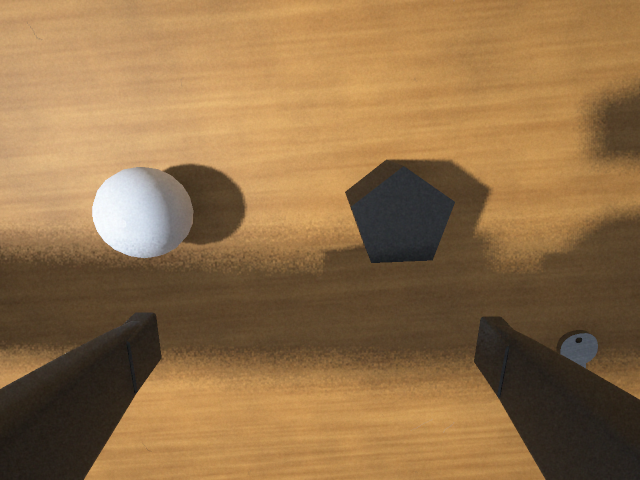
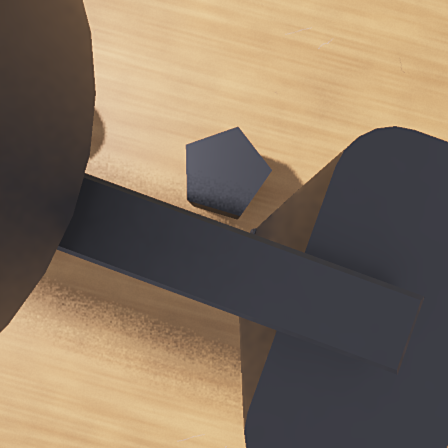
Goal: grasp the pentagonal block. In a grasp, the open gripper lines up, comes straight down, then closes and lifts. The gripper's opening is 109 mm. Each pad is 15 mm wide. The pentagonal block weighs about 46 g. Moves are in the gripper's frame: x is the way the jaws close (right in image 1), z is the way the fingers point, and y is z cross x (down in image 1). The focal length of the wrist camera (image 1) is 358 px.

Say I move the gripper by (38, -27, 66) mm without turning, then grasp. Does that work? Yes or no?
Yes

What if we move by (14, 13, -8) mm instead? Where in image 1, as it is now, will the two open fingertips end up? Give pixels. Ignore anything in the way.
(195, 383) and (522, 387)

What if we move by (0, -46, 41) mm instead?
(189, 184) and (450, 188)

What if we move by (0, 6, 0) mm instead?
(161, 351) and (474, 355)

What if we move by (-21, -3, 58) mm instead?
(166, 266) and (386, 269)
